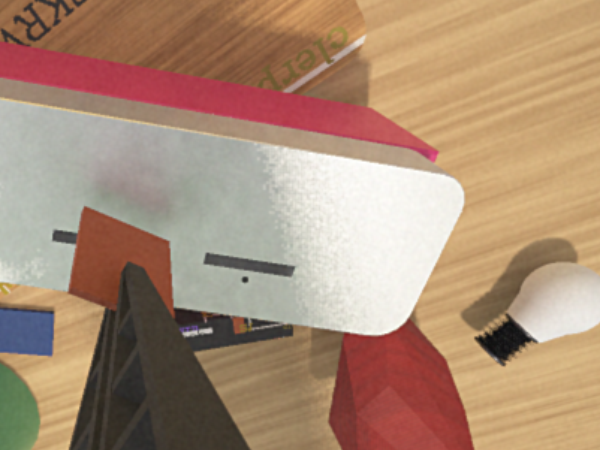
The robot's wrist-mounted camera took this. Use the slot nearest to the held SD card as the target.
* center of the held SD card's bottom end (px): [126, 226]
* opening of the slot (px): [99, 242]
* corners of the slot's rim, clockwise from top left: [53, 229], [147, 243], [144, 255], [51, 241]
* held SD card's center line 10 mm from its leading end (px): [125, 249]
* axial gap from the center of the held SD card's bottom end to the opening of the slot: 6.2 mm
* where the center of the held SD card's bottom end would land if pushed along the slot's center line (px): [126, 216]
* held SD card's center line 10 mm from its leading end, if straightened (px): [126, 244]
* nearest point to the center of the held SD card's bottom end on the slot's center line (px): [98, 252]

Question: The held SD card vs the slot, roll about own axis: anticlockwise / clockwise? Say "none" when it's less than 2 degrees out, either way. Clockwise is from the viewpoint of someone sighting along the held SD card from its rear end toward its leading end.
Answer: clockwise

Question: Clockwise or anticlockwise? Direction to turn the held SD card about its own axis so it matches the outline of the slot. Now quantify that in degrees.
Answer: 16 degrees anticlockwise

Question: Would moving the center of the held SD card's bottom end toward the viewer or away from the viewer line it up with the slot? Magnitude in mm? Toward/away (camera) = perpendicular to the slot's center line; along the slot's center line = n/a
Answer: 8.0 mm away

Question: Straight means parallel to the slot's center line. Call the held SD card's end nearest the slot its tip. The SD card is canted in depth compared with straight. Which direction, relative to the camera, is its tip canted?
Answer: Toward the camera

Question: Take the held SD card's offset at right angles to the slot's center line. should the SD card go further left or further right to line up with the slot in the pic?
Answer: further left

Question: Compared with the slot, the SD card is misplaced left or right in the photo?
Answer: Right
